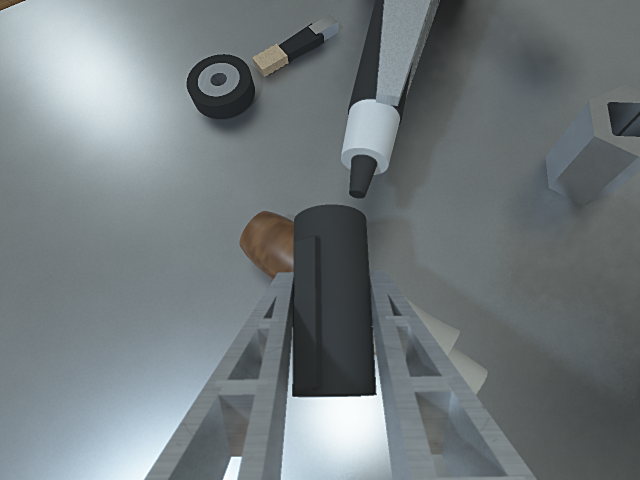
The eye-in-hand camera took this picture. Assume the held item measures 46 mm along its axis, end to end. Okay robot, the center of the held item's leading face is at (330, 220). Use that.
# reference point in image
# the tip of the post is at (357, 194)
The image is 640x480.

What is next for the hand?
Swing the held item's rear end 14° to the left, pivoting on its leading end. Shift the held item 5.9 mm to the right and 0.9 mm toward the viewer. Then slide it straight on.

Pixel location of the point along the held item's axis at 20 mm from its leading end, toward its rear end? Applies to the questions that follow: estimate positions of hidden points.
(331, 289)

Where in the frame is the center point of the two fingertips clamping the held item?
(331, 281)

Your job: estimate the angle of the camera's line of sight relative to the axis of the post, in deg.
62

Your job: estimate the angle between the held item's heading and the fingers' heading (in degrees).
39

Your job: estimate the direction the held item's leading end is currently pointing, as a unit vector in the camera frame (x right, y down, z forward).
[-0.01, -0.93, 0.38]

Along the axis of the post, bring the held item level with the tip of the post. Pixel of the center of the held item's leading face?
(336, 191)
